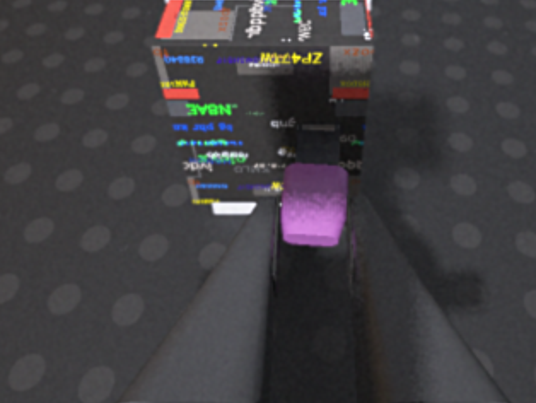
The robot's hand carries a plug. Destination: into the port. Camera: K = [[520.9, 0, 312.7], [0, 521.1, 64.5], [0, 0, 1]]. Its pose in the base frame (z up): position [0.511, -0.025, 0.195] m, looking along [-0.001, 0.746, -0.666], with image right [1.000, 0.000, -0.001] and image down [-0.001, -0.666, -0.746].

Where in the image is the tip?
[319, 133]
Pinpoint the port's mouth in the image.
[318, 129]
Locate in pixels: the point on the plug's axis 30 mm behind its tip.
[311, 235]
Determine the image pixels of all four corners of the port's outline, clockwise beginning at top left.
[297, 124], [340, 124], [339, 135], [297, 135]
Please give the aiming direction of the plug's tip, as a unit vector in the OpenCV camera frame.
[0.07, -0.74, 0.67]
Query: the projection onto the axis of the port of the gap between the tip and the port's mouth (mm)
4.7 mm
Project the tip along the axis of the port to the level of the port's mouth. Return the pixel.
[319, 121]
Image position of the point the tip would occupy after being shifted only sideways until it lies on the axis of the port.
[318, 142]
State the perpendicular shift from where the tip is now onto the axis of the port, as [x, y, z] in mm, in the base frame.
[-0.1, 0.0, -3.7]
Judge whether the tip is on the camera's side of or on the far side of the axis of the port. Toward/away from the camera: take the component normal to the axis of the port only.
Camera's side
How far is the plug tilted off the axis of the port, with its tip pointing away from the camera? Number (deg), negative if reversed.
-6.3
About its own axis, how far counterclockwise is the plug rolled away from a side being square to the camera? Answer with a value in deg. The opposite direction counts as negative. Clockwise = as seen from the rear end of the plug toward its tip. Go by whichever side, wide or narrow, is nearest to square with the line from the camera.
2.3
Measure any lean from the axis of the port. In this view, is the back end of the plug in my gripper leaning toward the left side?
Yes
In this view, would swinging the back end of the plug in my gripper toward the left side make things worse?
Yes
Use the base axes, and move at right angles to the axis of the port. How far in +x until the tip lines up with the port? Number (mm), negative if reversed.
-0.1
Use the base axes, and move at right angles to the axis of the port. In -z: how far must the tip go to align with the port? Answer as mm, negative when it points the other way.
3.7
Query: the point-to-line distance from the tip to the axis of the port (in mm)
3.7 mm
